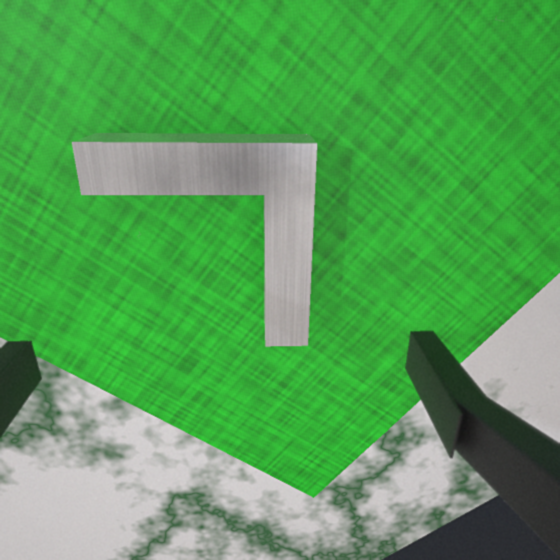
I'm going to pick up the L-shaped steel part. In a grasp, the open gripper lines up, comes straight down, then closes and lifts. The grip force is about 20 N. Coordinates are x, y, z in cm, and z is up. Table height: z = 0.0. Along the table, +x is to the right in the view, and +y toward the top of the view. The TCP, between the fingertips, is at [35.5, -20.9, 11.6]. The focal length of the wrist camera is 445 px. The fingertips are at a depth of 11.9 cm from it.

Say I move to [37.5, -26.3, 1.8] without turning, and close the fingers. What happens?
It swings in the fingers, since they grip too far from its center of mass.
